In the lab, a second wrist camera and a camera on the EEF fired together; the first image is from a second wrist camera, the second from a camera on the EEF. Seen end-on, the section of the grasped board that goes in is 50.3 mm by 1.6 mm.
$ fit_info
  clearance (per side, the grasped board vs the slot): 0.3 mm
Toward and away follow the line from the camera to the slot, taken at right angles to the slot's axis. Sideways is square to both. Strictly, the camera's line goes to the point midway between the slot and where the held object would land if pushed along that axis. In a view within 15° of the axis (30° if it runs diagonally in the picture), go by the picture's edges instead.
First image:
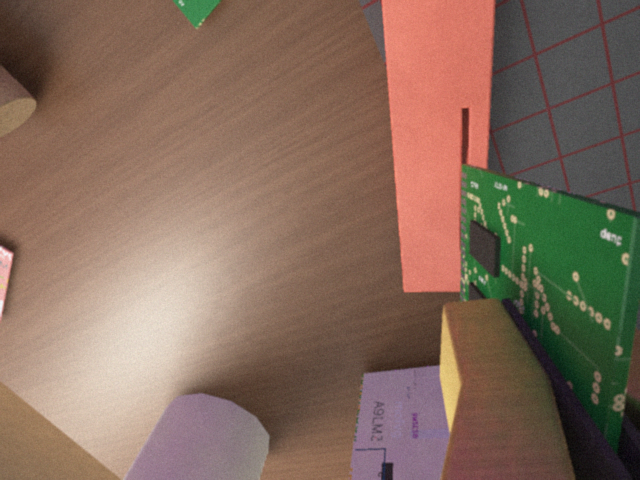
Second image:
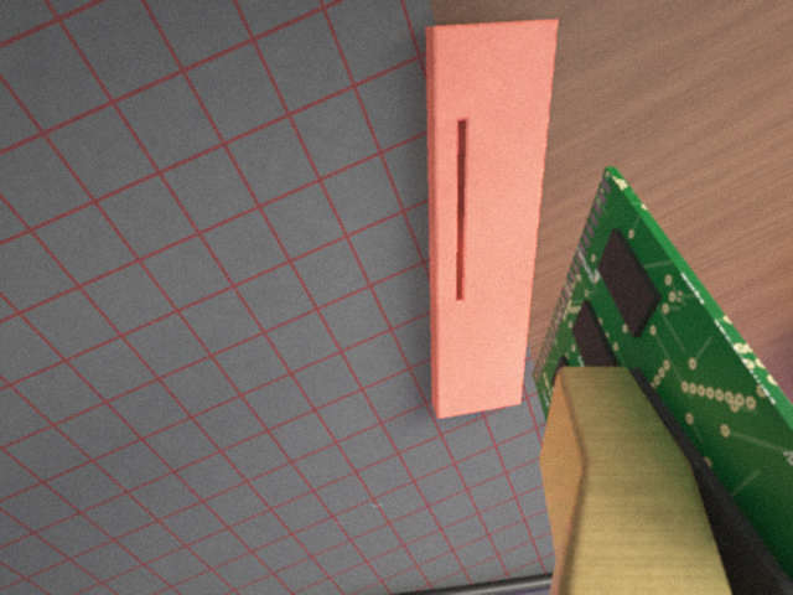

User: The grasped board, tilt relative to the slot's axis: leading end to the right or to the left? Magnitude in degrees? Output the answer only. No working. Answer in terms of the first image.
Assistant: left, 13°
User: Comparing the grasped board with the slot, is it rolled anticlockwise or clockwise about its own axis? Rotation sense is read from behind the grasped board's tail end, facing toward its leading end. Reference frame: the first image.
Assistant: clockwise
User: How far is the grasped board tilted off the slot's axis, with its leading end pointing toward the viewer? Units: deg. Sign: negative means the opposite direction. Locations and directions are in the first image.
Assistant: -12
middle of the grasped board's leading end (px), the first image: [463, 268]
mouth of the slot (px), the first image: [464, 185]
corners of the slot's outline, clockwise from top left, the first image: [462, 108], [469, 108], [466, 248], [460, 248]
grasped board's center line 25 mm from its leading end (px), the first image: [504, 315]
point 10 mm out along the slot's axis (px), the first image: [468, 197]
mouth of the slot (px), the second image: [461, 219]
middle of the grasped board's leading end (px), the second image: [565, 289]
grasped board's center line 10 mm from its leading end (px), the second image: [582, 328]
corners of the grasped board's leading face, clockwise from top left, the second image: [603, 169], [614, 169], [539, 371], [532, 371]
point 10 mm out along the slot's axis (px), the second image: [473, 232]
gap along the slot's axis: 45.9 mm
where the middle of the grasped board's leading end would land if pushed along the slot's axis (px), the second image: [480, 211]
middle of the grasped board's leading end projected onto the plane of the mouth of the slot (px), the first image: [447, 190]
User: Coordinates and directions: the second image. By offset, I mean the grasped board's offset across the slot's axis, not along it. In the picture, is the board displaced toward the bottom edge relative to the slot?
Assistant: No
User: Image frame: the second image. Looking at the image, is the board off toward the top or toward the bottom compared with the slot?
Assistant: It's off toward the top of the image.
